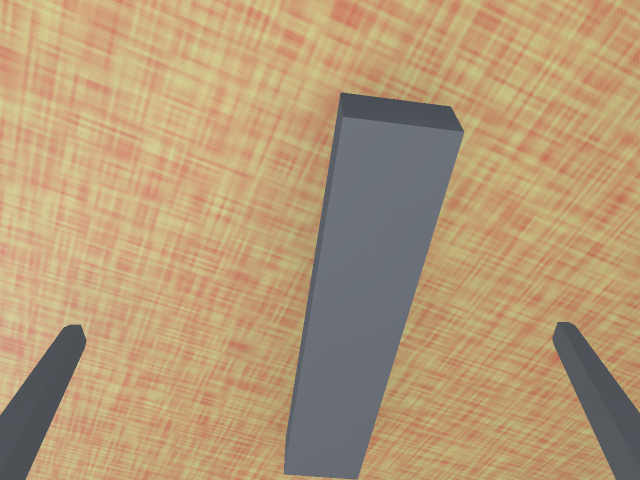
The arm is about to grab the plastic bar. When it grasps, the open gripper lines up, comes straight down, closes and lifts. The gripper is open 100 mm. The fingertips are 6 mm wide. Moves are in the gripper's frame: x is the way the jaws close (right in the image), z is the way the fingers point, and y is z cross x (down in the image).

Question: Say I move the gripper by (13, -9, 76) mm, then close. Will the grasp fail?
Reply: No

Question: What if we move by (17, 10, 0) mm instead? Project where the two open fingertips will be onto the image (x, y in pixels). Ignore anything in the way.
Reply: (169, 363) and (618, 360)

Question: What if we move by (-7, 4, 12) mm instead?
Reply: (76, 310) and (501, 307)

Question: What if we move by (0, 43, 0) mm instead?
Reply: (126, 452) and (513, 450)

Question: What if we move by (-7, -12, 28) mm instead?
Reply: (82, 211) and (496, 209)
